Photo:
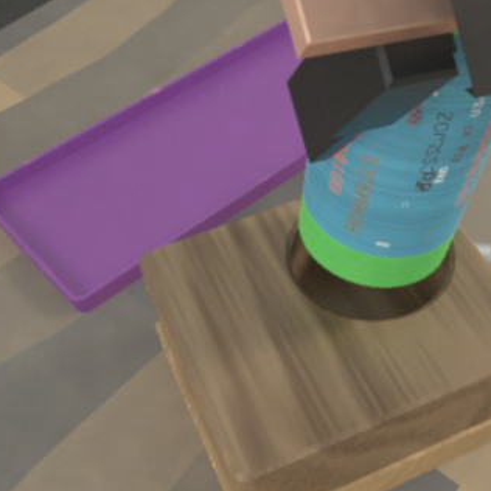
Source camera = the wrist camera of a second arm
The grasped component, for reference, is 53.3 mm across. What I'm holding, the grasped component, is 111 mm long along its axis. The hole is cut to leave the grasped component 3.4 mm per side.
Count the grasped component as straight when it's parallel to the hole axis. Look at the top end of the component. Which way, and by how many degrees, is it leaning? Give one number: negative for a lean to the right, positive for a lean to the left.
-6°
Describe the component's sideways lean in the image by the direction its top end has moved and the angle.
Right, 6°
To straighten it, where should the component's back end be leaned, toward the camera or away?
It should be leaned toward the camera.
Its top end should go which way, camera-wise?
Toward the camera.
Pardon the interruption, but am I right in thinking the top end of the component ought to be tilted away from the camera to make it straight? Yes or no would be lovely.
No
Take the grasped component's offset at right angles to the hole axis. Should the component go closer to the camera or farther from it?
Farther
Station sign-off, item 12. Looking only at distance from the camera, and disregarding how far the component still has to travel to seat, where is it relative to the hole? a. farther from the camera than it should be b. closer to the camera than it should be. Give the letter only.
b
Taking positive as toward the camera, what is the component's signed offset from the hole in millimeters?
+2 mm
